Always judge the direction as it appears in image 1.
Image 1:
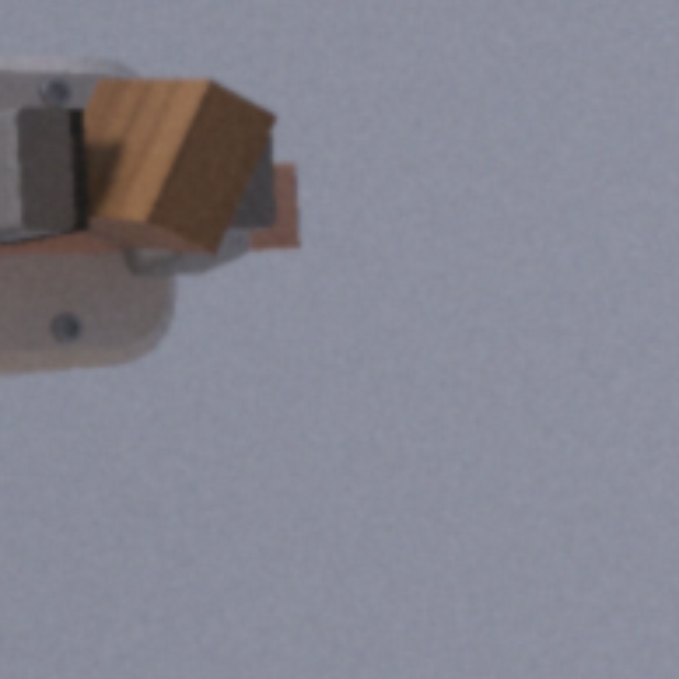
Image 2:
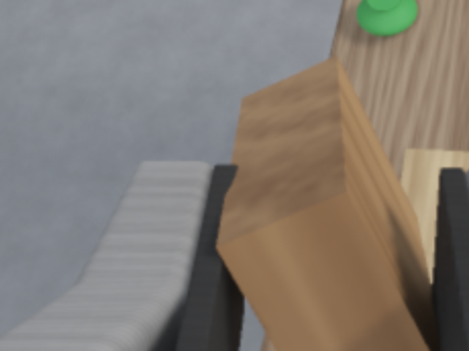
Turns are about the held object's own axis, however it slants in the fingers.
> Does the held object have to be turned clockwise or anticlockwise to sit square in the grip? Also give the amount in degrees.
Anticlockwise, 26°
